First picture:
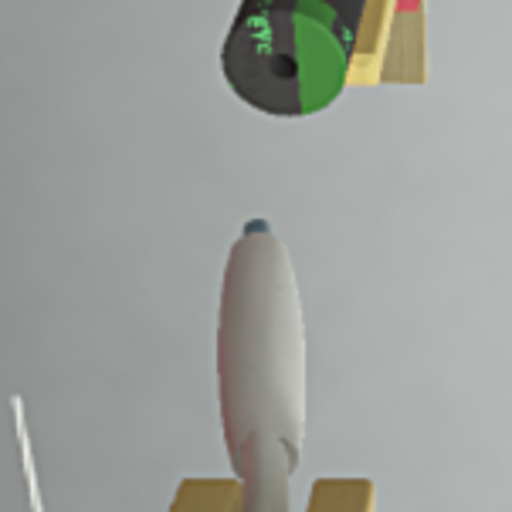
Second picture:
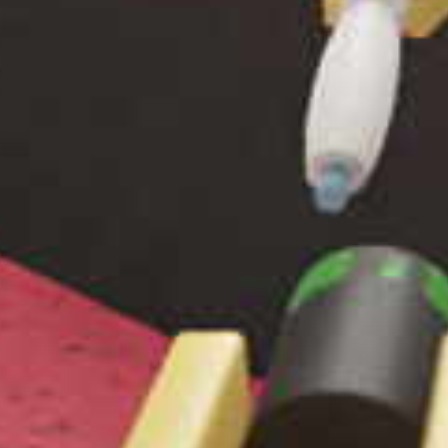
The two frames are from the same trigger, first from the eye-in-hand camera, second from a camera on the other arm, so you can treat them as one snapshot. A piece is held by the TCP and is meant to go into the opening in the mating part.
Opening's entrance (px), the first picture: (283, 66)
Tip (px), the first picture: (257, 230)
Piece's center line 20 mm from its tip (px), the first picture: (260, 339)
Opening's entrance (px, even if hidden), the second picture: (377, 321)
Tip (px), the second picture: (330, 199)
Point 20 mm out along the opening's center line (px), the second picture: (402, 223)
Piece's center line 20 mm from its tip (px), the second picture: (353, 97)
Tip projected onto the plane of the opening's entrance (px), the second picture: (287, 318)
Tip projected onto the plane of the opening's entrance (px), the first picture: (291, 120)
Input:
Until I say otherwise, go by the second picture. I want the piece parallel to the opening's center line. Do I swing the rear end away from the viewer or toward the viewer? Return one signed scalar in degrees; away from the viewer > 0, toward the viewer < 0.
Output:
11
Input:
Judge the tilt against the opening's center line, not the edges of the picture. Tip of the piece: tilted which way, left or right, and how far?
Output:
4° to the right
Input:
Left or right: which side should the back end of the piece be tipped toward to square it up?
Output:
Right
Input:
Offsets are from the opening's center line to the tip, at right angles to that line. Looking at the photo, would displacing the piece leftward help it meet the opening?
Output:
No
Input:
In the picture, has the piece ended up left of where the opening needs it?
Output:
Yes
